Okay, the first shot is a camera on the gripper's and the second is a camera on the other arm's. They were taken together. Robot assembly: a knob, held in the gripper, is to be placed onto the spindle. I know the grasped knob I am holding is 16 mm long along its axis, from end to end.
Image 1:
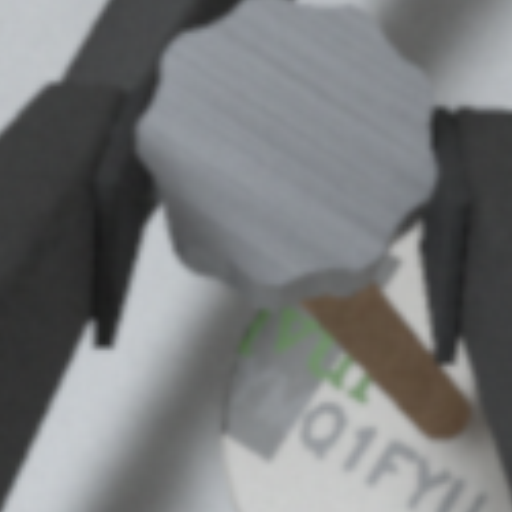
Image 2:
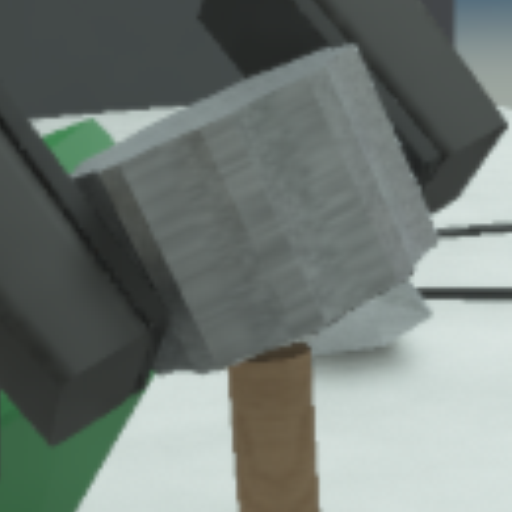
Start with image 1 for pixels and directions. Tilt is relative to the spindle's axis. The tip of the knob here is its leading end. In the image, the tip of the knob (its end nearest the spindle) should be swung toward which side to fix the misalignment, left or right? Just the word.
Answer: right
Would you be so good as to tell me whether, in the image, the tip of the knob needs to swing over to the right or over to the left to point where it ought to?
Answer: It needs to swing 18° over to the right.
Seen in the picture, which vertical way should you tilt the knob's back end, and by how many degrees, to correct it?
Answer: Up, 11°
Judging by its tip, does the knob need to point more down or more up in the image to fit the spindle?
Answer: down
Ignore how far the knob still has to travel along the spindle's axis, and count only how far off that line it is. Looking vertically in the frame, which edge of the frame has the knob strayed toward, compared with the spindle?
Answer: The top edge
